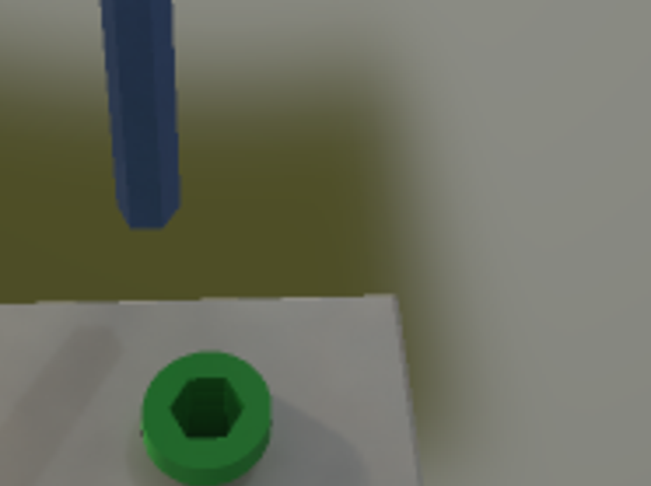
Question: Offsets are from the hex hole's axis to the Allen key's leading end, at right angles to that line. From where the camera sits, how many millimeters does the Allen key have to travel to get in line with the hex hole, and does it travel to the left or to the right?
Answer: 5.6 mm, to the right
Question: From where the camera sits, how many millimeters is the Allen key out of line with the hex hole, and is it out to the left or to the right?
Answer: 5.6 mm, to the left
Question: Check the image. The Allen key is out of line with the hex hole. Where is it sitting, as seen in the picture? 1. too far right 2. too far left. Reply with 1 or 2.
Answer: 2
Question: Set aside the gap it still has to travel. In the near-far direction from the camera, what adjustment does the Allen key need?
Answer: Move it nearer the camera.
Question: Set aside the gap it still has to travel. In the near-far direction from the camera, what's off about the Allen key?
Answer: It's too far from the camera.
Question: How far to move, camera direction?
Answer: 20.5 mm toward the camera.
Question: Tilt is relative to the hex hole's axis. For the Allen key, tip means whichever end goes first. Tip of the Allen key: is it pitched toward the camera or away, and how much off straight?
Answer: Away, 5°
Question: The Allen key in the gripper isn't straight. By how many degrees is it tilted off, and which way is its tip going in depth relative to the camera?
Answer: 5°, tip away from the camera
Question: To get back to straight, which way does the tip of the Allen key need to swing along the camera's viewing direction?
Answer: Toward the camera
